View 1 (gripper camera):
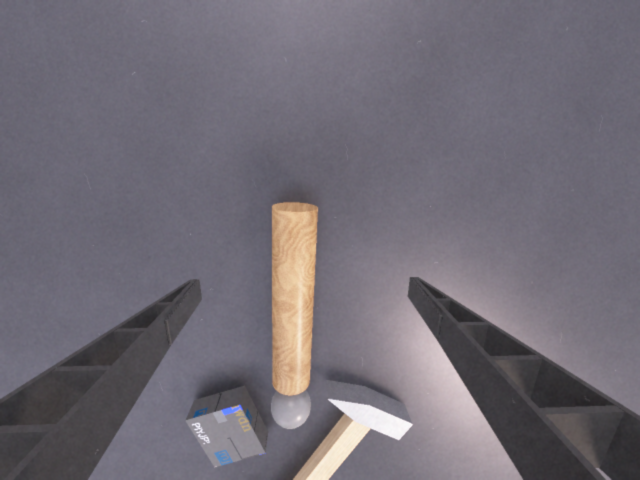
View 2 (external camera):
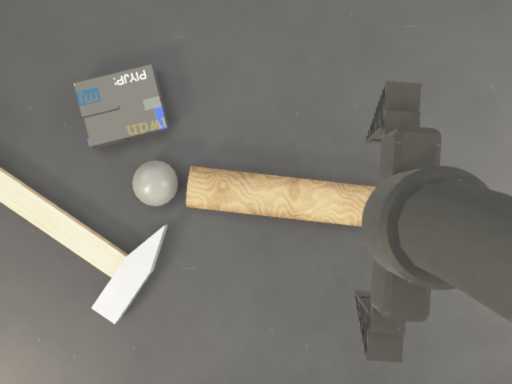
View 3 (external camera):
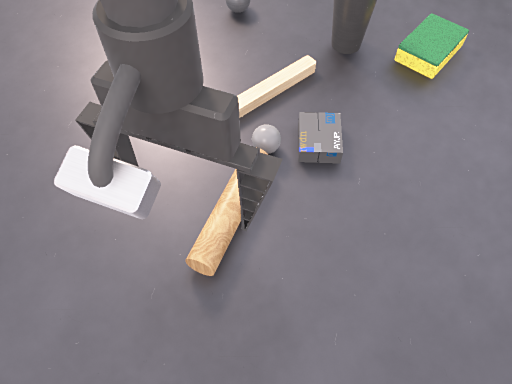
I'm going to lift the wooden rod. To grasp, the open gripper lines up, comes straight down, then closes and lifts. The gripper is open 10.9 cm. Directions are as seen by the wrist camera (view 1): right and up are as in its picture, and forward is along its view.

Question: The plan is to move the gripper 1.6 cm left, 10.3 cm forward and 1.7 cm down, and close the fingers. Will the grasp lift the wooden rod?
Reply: Yes.
